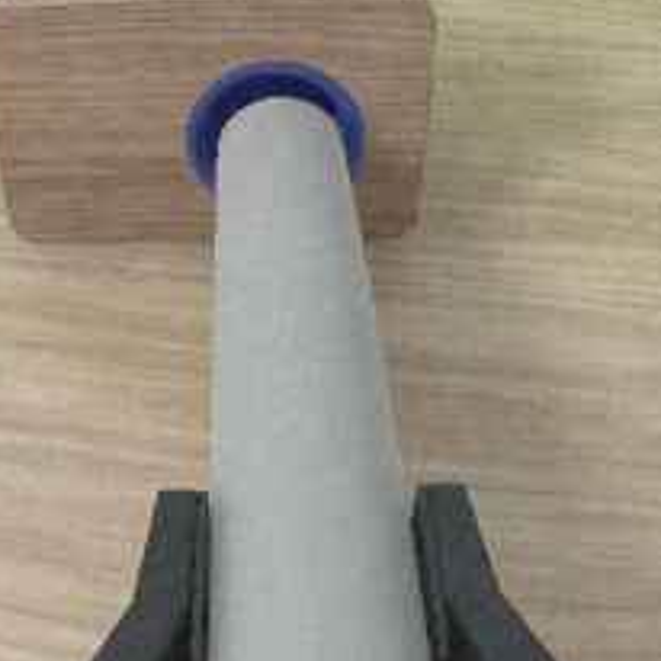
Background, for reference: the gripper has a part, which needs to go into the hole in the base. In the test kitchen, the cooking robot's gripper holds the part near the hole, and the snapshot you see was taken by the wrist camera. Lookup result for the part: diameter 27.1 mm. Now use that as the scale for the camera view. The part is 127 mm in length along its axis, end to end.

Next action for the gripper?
It's lined up and straight, so slide it straight in.
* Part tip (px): [280, 153]
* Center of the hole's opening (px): [275, 143]
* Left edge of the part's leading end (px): [217, 156]
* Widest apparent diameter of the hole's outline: 145 px
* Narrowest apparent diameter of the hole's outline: 122 px
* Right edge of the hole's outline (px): [347, 140]
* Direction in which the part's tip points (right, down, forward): [0.01, -0.62, 0.78]
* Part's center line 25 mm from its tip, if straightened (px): [283, 222]
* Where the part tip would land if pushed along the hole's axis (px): [279, 139]
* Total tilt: 2°
